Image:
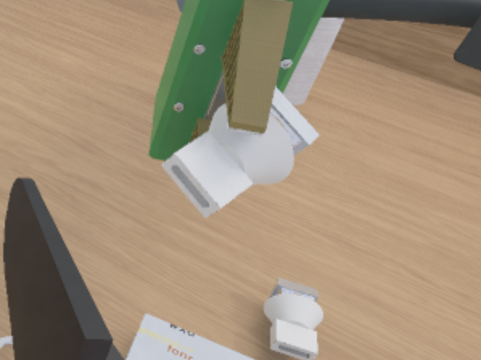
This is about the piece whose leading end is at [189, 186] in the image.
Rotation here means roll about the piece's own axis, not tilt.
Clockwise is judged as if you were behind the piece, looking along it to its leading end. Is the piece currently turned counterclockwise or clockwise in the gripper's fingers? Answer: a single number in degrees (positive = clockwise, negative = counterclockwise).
-22

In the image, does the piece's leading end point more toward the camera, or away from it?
toward
